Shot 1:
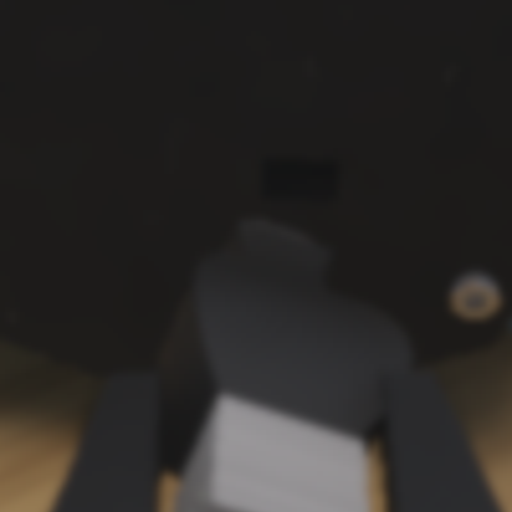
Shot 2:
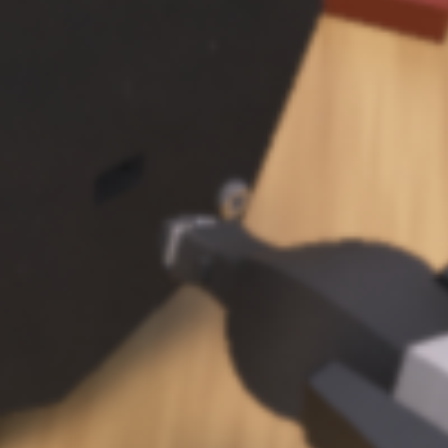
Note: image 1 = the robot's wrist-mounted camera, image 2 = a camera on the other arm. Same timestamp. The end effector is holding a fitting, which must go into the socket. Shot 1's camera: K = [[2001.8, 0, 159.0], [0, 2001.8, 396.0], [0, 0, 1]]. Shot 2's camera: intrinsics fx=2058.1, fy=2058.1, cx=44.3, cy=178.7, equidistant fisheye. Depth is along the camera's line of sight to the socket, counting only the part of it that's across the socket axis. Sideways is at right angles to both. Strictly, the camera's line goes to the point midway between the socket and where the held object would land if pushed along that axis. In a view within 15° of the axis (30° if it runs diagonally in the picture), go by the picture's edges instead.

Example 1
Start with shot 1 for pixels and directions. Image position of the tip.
[276, 237]

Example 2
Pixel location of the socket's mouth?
[299, 180]

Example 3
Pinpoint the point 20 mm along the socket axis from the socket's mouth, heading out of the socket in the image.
[289, 290]

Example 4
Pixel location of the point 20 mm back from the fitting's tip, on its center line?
[272, 341]

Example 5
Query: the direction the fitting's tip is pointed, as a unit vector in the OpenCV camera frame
[0.07, -0.56, 0.83]

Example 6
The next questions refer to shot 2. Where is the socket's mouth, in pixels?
[120, 178]

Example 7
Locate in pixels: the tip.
[172, 229]

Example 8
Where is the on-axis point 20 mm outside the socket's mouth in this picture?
[229, 261]

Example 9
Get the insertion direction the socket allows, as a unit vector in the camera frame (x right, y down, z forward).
[-0.63, -0.49, 0.60]

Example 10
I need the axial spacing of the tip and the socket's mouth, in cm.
1.18 cm

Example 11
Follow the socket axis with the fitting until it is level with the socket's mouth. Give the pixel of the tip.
[109, 181]

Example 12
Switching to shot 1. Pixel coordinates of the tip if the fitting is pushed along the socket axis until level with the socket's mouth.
[282, 174]

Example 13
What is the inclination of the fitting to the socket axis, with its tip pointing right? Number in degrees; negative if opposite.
-2.0

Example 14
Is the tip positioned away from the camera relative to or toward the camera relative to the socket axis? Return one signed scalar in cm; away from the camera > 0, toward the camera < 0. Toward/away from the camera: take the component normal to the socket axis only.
-0.05

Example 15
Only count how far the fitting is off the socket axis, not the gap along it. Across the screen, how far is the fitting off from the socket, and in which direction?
1.8 mm to the left

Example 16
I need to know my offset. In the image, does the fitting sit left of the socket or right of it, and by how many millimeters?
Left of it, 1.8 mm

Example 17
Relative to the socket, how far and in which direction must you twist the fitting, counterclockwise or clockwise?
Twist it 19.7° counterclockwise.

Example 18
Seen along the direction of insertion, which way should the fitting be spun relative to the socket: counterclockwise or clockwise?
It should be spun counterclockwise.

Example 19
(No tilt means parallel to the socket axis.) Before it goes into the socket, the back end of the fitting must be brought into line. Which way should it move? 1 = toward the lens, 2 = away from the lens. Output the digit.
2

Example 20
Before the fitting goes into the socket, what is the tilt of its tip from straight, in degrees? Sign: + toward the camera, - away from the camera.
-5.6°

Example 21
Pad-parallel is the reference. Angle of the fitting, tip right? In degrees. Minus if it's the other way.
1.9

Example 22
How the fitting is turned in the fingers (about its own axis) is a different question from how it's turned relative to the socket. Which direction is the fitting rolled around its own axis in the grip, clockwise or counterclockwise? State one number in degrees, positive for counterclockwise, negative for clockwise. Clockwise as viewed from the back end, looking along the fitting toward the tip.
-21.4
